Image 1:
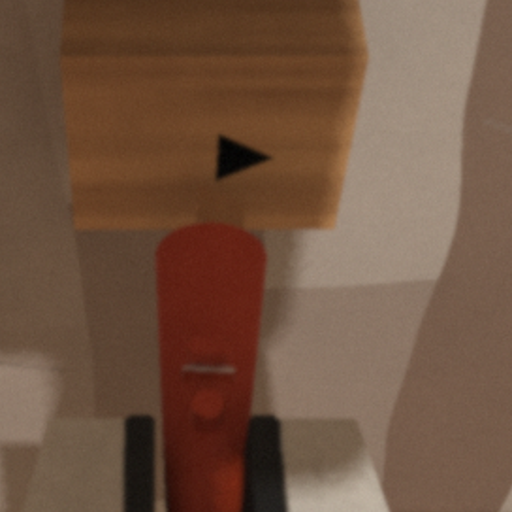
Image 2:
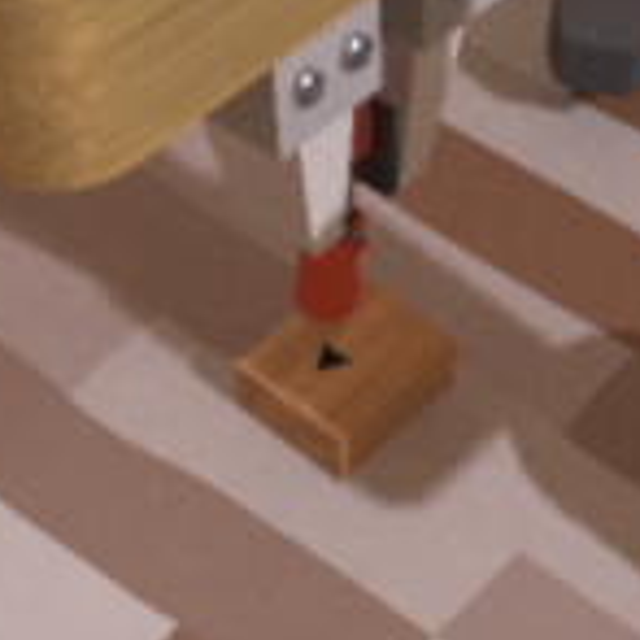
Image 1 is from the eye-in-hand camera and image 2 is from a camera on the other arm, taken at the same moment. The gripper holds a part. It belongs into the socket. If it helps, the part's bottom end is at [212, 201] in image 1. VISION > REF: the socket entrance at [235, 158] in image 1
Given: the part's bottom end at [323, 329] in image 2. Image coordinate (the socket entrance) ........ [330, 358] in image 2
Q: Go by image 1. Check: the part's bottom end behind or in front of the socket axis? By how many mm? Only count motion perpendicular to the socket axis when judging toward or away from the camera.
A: 3.0 mm behind
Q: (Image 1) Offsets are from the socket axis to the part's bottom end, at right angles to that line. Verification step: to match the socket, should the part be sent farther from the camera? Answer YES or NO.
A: NO
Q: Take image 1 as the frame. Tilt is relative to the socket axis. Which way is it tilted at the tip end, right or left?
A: right
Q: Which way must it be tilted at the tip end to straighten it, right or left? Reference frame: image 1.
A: left
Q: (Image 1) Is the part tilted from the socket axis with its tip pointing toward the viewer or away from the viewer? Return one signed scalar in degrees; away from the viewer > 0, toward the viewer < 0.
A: 0
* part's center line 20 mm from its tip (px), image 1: [206, 387]
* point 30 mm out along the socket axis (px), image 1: [254, 450]
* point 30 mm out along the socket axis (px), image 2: [333, 211]
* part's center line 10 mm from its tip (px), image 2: [326, 280]
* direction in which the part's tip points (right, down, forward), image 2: [-0.02, 0.63, 0.78]
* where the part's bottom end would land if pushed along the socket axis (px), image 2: [323, 339]
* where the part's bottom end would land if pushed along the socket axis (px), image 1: [212, 183]
